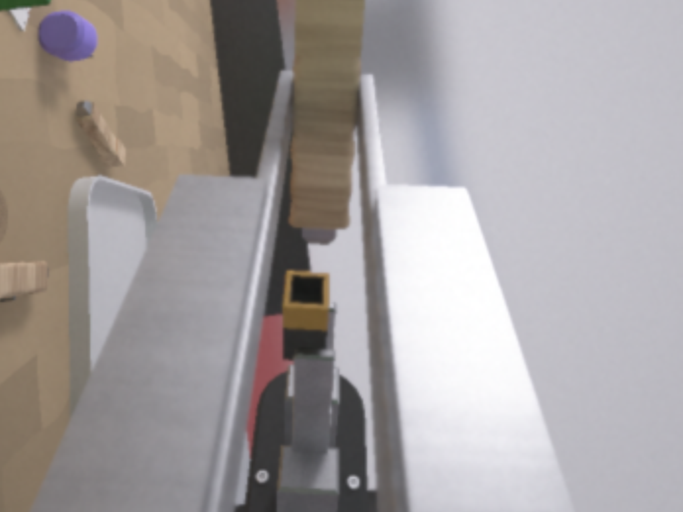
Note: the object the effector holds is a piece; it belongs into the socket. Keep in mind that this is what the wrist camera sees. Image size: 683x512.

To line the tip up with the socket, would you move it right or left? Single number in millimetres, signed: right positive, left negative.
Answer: -2.5

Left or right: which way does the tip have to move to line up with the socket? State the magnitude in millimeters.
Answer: 2.5 mm left

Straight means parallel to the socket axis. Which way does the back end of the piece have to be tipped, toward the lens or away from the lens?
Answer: Toward the lens

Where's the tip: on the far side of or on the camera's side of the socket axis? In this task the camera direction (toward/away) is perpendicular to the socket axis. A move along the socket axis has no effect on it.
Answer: Far side

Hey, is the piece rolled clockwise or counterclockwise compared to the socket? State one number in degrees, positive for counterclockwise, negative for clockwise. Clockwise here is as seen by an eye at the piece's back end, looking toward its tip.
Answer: 0

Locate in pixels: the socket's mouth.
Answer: (307, 289)

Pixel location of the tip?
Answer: (318, 238)

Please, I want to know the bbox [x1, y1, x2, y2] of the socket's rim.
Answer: [289, 275, 323, 304]

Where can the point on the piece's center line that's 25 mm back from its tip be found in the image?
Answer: (322, 155)

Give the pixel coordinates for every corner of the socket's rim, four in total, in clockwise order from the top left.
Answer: (291, 275), (323, 276), (322, 304), (289, 302)

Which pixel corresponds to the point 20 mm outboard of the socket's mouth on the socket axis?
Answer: (309, 238)

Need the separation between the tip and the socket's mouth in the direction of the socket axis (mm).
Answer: 19.0

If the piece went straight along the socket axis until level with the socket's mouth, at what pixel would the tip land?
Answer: (316, 286)

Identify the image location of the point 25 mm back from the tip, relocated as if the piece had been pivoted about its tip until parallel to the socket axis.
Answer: (322, 163)

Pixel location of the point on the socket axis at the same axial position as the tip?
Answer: (308, 241)
